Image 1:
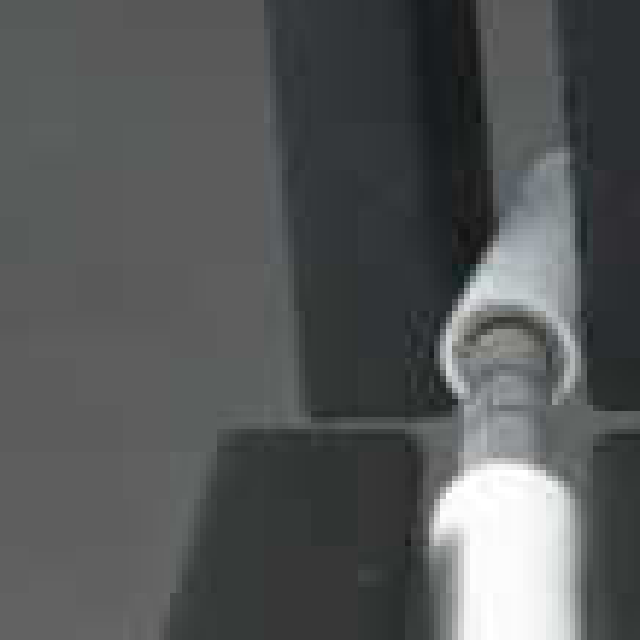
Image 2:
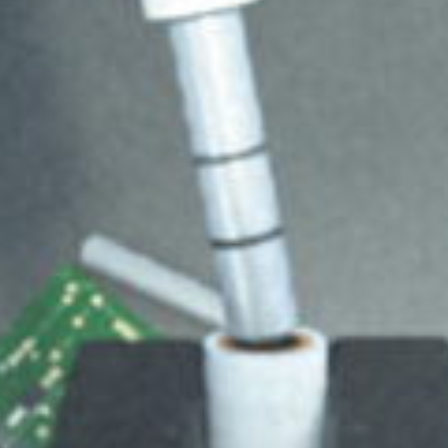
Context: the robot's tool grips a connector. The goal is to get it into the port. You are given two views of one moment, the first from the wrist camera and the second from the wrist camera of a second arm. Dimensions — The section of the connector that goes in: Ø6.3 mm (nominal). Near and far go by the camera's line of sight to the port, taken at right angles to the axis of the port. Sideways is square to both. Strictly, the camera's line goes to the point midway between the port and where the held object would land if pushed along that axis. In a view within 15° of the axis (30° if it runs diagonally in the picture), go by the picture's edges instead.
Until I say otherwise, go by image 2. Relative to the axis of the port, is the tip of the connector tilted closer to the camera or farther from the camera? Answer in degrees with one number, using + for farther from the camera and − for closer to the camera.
0
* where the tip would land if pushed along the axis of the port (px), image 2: (265, 341)
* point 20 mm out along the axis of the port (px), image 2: (263, 120)
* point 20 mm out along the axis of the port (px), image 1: (457, 468)
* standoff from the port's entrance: 0 mm
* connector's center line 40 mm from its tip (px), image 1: (507, 608)
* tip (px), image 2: (265, 336)
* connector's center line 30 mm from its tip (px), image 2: (201, 6)
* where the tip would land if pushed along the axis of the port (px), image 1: (509, 357)
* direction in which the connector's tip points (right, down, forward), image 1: [-0.01, -0.25, 0.97]
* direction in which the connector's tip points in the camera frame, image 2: [0.18, 0.97, 0.15]
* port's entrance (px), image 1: (509, 356)
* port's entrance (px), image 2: (265, 341)
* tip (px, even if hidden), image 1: (508, 359)
